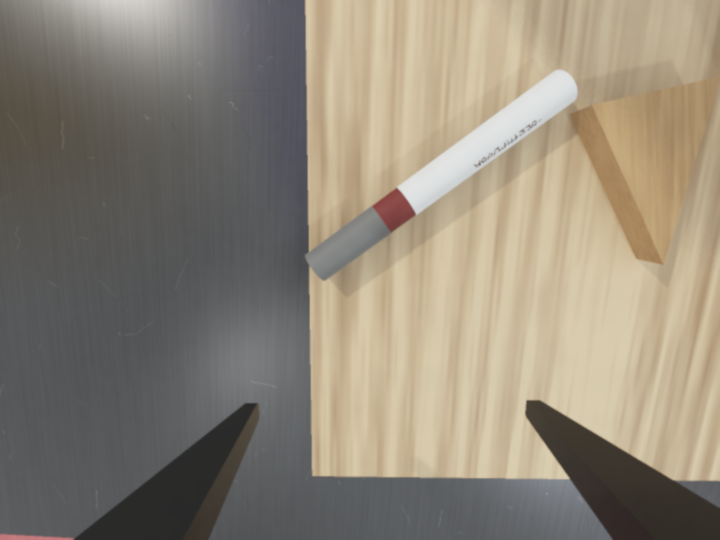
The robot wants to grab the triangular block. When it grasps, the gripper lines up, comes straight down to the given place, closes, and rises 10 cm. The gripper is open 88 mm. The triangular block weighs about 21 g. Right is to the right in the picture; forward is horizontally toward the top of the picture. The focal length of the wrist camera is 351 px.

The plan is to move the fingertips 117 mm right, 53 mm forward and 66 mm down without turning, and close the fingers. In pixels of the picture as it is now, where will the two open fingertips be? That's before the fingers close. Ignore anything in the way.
(530, 232) and (711, 230)

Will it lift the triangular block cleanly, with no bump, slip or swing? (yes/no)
yes

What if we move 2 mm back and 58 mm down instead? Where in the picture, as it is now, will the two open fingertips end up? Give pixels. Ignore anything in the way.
(292, 344) and (470, 343)

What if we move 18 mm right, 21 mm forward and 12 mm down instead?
(317, 334) and (566, 332)

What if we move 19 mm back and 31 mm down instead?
(282, 407) and (487, 405)

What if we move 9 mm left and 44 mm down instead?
(265, 352) and (459, 350)
